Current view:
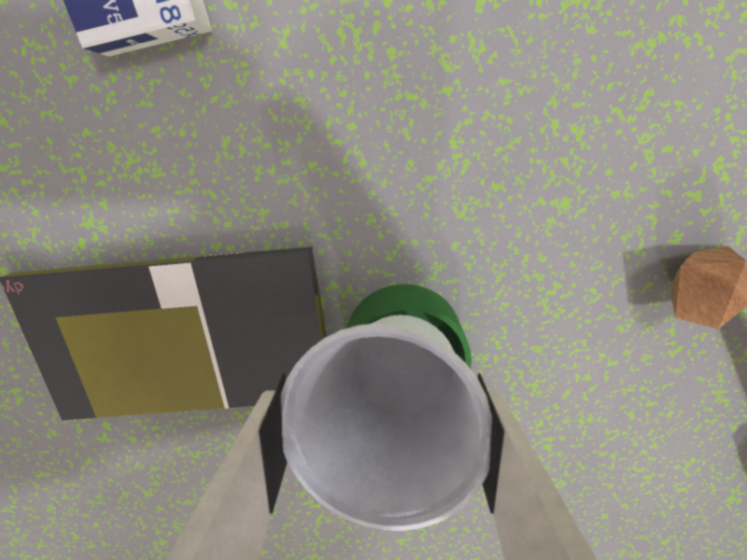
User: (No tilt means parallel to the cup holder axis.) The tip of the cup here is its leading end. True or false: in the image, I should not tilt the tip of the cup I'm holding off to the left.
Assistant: False
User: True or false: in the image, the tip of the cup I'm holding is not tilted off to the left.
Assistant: True
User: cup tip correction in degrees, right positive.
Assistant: -8.7
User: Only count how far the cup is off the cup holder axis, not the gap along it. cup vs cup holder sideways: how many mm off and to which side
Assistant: 1.1 mm, left
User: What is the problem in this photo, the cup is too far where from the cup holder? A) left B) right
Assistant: A
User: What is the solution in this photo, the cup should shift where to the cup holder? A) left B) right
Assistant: B
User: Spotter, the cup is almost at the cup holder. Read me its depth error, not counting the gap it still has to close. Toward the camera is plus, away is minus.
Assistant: +1.9 mm
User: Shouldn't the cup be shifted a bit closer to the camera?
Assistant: No
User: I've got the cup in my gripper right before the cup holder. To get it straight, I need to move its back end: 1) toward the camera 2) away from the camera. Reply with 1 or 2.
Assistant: 2
